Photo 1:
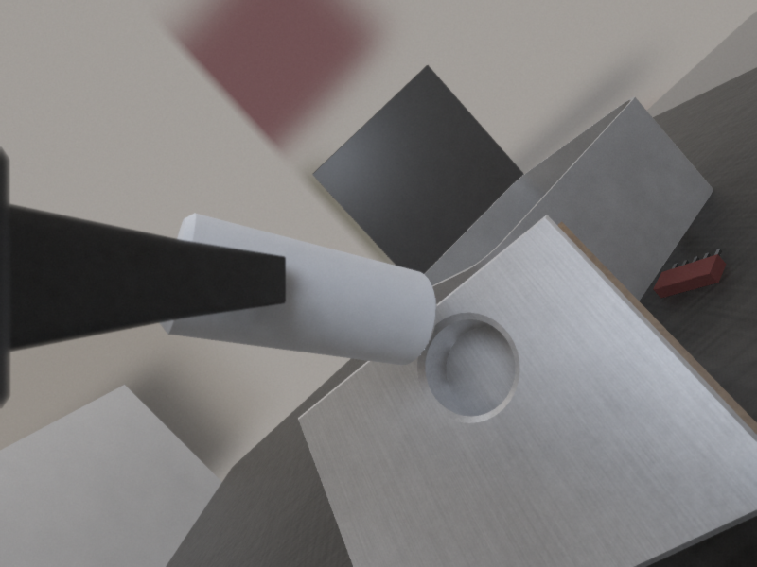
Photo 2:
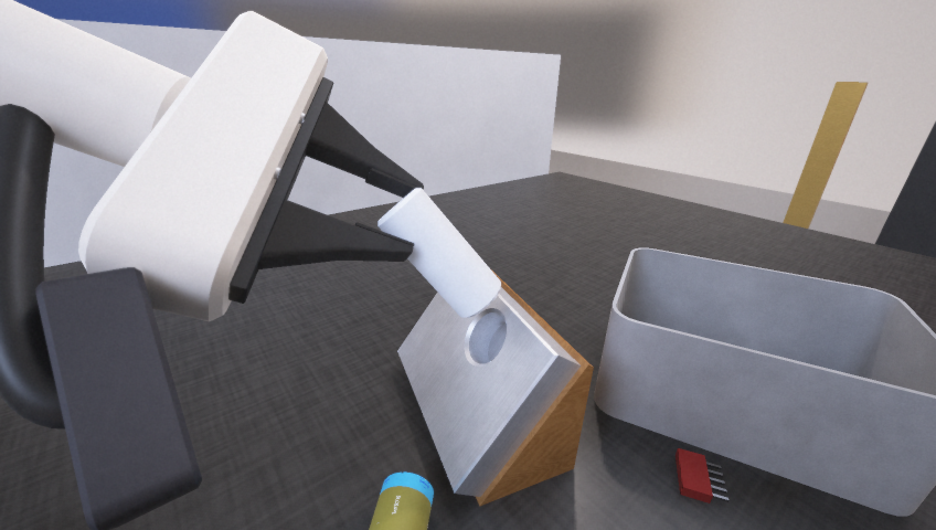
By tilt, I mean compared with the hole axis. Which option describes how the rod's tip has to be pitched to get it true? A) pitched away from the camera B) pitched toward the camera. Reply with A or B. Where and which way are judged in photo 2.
A
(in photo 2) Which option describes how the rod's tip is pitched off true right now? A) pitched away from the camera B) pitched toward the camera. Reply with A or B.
B
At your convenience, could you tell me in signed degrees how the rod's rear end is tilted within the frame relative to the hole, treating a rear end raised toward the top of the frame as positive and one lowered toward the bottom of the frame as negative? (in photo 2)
+21°
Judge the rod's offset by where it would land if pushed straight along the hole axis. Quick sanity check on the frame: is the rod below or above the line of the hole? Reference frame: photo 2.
Above
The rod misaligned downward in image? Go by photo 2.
No
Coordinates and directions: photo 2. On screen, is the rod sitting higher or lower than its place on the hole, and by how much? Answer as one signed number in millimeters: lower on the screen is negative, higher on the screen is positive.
+17.6 mm
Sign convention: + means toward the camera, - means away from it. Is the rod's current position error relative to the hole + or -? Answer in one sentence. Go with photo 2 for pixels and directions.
The error is +.
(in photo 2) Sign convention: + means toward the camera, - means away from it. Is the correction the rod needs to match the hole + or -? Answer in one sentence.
The correction is -.
